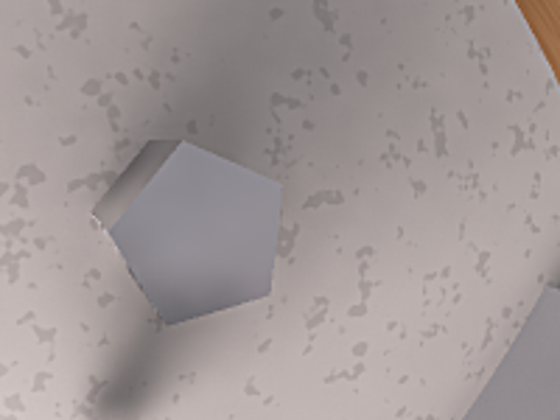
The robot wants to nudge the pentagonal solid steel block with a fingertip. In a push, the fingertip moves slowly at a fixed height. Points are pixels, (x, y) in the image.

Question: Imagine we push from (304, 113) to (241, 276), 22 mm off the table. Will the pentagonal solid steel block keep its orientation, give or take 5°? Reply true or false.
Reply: false
